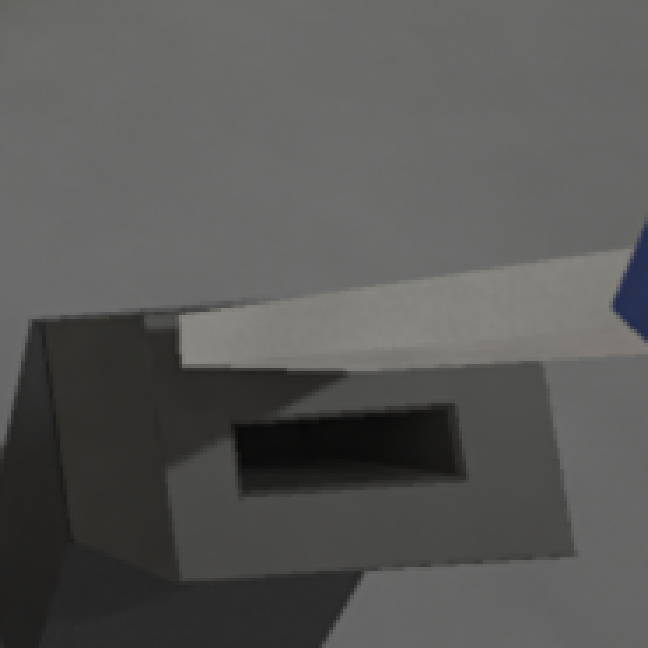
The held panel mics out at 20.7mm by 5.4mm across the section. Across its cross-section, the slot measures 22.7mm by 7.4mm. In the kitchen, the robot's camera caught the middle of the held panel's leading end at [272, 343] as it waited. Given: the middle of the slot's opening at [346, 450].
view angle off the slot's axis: 24°
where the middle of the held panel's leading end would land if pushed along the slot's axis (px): [260, 343]
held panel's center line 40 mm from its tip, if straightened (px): [482, 340]
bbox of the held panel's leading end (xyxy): [178, 315, 367, 371]
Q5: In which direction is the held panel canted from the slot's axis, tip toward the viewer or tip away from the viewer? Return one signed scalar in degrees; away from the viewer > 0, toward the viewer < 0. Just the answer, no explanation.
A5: -8
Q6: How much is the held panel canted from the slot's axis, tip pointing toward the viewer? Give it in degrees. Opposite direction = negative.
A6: 8
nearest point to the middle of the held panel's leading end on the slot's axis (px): [360, 452]
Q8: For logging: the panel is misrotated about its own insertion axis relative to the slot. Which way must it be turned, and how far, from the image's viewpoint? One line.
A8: counterclockwise 6 degrees
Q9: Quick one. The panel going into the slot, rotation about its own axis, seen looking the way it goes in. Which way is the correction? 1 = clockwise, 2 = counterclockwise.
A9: 2
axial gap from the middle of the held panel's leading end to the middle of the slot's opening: 3 mm
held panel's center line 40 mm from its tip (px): [552, 315]
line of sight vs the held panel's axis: 31°
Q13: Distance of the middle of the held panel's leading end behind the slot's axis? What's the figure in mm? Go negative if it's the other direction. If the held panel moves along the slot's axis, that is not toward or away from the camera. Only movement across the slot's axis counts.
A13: -9
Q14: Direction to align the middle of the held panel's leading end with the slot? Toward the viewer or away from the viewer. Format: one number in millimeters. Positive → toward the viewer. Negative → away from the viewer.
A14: -9
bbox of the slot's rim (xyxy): [233, 407, 461, 492]
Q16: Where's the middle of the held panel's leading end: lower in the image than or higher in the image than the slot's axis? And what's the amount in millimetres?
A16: higher, 11 mm
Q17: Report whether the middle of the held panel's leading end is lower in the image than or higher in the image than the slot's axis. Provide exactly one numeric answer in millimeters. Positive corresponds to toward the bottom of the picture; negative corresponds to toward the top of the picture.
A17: -11
